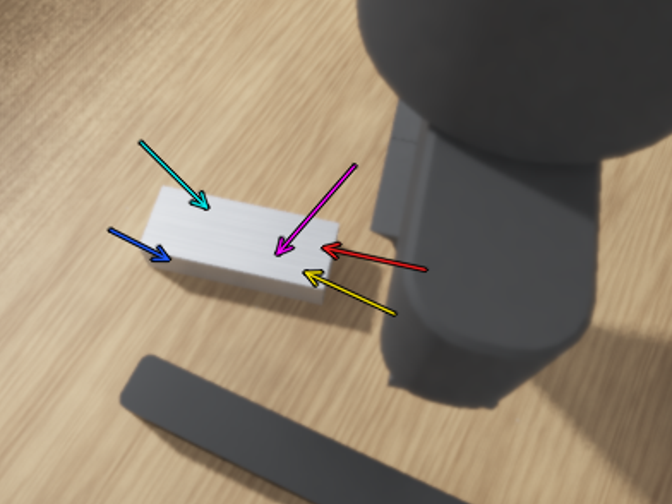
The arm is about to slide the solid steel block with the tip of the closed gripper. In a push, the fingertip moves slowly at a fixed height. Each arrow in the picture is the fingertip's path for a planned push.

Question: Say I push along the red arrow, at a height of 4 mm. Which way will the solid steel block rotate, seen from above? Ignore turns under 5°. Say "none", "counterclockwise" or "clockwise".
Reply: none
